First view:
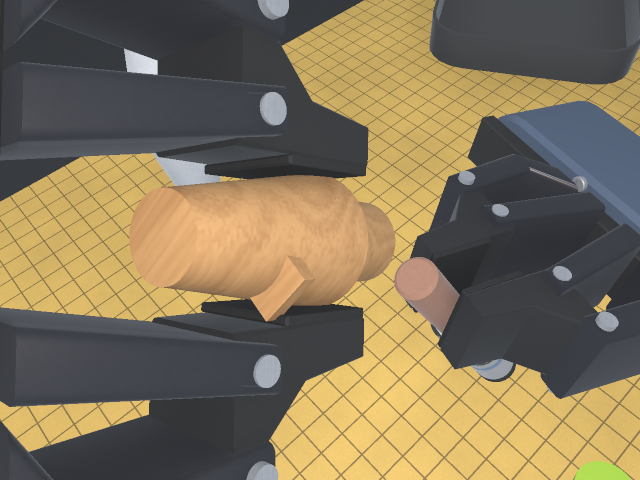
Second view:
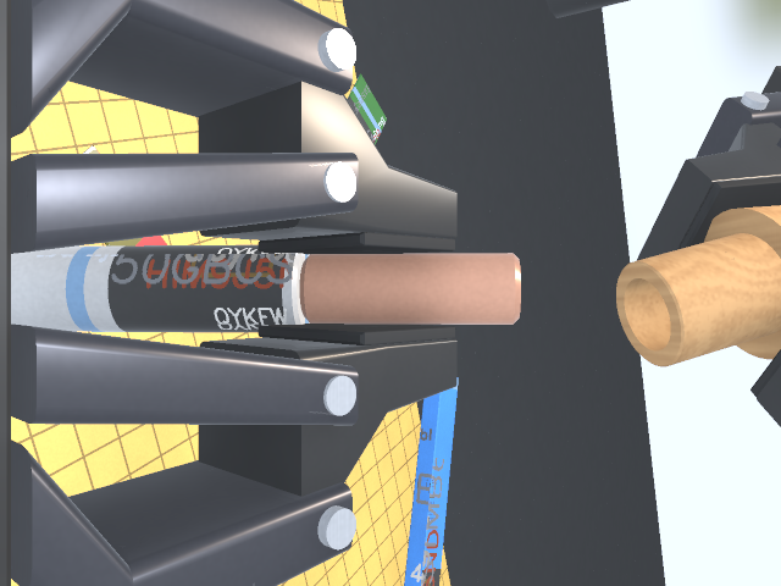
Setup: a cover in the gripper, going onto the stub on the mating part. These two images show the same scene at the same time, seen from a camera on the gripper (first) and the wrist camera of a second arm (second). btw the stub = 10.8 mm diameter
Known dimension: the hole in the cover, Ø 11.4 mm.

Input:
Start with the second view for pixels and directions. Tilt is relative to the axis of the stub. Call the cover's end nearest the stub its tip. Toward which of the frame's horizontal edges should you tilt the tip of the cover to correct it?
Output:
Toward the top edge
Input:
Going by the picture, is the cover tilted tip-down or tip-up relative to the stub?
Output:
tip-down
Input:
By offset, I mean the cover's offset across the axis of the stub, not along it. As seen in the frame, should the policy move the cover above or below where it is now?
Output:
Above
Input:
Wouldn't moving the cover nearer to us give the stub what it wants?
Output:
Yes
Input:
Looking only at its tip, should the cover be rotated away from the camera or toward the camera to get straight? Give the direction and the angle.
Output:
Away from the camera, 18°
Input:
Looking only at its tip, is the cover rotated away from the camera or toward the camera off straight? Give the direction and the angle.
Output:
Toward the camera, 18°
